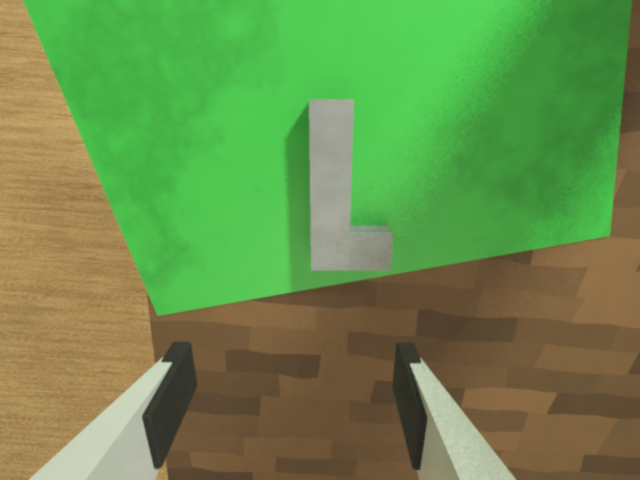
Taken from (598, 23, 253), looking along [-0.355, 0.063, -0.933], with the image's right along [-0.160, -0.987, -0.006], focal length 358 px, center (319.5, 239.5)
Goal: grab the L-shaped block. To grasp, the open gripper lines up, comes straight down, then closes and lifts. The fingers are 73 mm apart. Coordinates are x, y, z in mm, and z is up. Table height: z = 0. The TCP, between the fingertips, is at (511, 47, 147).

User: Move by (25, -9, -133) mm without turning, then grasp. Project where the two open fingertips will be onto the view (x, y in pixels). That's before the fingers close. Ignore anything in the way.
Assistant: (260, 201) and (367, 201)

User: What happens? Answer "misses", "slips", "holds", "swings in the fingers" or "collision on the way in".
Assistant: holds
